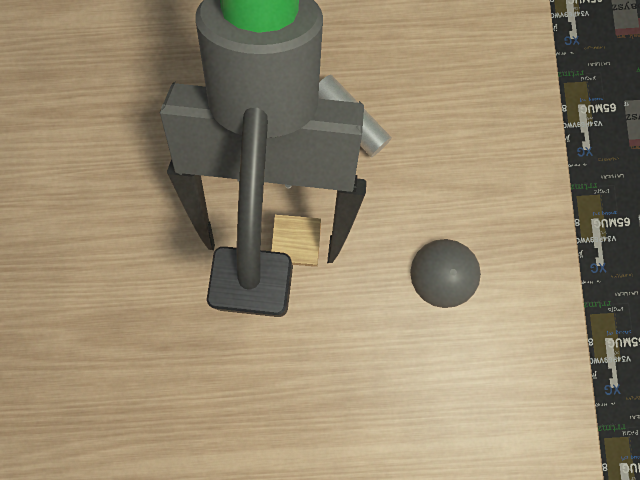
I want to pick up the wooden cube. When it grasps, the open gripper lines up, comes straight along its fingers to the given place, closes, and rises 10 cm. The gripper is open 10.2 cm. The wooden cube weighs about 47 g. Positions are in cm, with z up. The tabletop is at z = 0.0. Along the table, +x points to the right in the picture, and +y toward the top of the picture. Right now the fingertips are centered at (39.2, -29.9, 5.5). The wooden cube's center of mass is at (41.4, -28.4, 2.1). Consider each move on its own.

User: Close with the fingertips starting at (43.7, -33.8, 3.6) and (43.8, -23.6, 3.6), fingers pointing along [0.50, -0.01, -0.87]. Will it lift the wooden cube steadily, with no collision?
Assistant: Yes

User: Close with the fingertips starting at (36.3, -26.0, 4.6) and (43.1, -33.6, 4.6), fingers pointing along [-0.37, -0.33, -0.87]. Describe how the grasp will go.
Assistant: The fingers miss it, and close on air.

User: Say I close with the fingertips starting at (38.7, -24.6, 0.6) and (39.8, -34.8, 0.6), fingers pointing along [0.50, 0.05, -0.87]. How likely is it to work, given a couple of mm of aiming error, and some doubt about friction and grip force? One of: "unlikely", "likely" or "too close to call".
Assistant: unlikely

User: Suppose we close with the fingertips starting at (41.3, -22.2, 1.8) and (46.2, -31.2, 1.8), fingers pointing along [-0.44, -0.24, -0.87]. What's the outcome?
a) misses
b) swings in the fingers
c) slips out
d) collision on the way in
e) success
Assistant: c

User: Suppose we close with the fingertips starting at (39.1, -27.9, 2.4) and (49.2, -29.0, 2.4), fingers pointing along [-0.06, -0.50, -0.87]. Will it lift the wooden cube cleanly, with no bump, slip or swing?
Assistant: Yes.

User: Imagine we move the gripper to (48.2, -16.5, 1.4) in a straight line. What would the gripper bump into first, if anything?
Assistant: Nothing

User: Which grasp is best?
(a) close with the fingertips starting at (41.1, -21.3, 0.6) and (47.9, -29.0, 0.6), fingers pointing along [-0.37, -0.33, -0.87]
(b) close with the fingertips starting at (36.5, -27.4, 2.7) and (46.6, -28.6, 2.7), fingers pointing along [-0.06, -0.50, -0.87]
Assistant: (b)

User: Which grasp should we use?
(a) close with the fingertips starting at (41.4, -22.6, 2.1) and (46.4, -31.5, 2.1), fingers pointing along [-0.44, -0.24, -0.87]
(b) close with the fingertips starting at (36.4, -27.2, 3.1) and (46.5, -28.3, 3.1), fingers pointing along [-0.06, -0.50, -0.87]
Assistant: (b)

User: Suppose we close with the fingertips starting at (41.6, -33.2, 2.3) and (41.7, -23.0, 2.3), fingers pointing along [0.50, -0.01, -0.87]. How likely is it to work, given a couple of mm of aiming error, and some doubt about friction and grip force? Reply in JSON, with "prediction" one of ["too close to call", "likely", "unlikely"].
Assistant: {"prediction": "likely"}

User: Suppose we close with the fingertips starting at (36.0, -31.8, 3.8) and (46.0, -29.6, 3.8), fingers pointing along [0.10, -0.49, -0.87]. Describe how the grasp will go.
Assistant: It slips out as the fingers close.
